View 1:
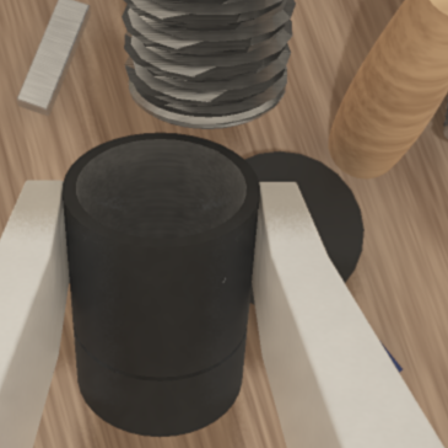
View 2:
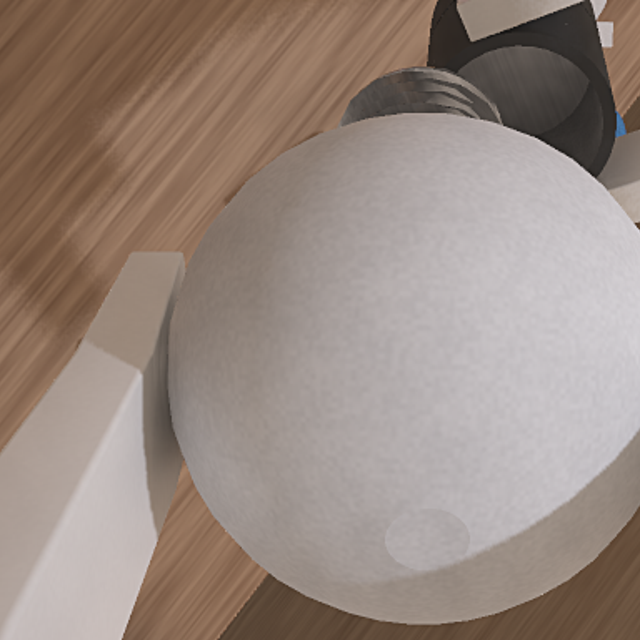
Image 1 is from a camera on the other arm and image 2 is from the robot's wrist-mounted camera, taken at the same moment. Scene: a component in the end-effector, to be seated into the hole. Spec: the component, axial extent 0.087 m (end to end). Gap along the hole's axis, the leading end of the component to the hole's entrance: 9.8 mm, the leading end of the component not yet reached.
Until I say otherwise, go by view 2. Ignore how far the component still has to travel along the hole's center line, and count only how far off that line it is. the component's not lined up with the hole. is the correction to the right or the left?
to the right
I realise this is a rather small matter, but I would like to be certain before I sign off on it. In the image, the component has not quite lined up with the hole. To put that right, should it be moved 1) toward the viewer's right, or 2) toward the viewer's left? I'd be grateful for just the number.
1
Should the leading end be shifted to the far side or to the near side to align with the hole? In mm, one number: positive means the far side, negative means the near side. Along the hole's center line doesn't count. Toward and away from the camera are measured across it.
+1.3
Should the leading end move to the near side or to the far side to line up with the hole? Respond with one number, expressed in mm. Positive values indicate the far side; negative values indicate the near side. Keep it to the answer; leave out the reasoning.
+1.3
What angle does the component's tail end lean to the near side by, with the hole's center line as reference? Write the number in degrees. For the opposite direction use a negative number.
0
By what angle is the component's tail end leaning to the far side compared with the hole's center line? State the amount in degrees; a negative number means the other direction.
0
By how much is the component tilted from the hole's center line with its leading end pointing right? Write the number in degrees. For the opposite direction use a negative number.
-3
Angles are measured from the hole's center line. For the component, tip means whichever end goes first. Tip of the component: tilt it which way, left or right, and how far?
3° to the right
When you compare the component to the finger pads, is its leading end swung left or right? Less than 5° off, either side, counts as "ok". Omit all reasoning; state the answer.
ok
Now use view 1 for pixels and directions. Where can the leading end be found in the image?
[206, 87]
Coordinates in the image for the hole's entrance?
[161, 185]
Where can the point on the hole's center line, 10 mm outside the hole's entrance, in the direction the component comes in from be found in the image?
[161, 129]
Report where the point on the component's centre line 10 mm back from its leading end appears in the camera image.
[207, 29]
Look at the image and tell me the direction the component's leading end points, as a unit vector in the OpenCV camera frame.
[0.01, 0.73, 0.68]
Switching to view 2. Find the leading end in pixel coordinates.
[421, 144]
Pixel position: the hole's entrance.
[518, 128]
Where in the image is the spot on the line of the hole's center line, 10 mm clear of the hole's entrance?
[520, 155]
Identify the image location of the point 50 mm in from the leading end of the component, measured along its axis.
[424, 326]
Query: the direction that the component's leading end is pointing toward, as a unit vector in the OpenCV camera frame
[-0.04, -0.59, 0.80]
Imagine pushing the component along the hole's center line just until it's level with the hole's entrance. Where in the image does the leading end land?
[424, 118]
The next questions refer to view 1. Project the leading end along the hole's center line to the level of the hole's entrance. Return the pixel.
[204, 139]
